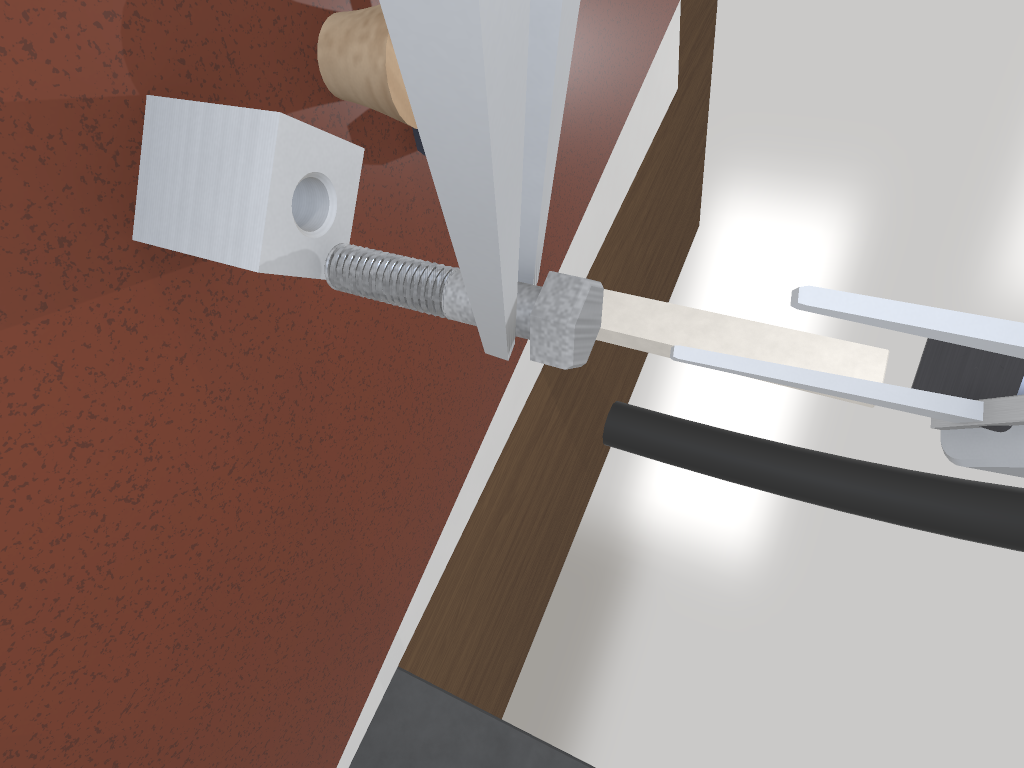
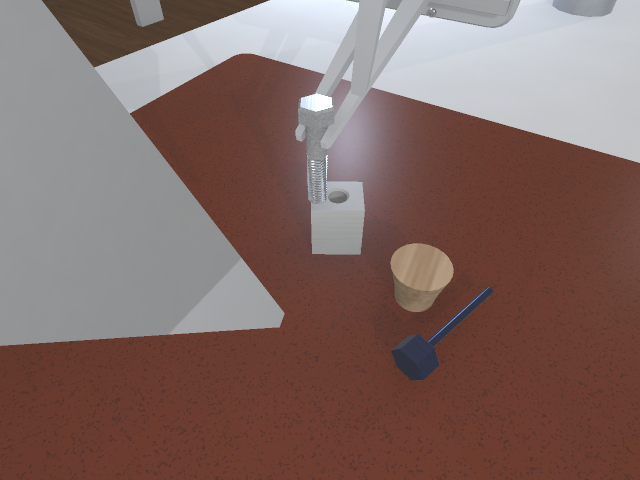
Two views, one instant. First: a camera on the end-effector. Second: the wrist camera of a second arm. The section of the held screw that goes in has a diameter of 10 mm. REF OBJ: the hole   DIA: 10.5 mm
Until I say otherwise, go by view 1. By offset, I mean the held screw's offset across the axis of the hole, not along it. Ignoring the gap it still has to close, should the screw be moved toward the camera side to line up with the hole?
Yes
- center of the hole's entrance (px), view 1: (315, 205)
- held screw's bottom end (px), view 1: (339, 266)
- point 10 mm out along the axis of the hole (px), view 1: (356, 213)
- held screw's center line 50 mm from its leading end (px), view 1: (565, 320)
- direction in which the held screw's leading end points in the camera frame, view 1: [-0.89, -0.26, 0.37]
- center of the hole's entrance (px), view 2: (337, 195)
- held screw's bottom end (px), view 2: (317, 198)
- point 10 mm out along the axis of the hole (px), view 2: (338, 180)
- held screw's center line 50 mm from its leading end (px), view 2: (316, 111)
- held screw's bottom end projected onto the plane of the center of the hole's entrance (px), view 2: (317, 202)
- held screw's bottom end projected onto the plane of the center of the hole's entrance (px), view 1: (327, 263)
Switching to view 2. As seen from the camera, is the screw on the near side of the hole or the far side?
near
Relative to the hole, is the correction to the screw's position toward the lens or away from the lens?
Away from the lens
